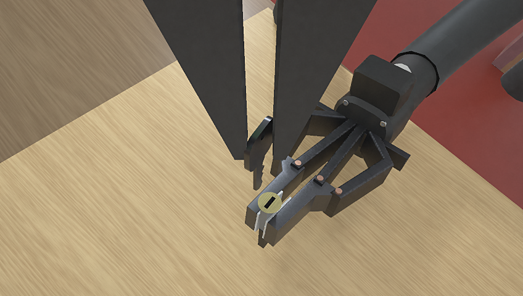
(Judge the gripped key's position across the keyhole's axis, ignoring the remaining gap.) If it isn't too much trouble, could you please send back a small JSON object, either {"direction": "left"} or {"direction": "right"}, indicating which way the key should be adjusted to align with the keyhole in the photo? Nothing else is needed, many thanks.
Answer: {"direction": "right"}
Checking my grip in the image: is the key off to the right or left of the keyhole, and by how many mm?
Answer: Left, 7.4 mm
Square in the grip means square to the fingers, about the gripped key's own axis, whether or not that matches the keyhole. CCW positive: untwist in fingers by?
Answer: +31°
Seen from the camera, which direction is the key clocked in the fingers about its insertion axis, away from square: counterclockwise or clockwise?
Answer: clockwise
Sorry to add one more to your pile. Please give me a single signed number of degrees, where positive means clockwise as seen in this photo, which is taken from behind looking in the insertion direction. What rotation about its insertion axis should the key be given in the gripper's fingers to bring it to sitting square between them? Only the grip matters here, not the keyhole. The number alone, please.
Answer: -31
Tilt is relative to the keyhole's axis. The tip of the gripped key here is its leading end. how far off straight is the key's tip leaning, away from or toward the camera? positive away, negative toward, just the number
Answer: +2°
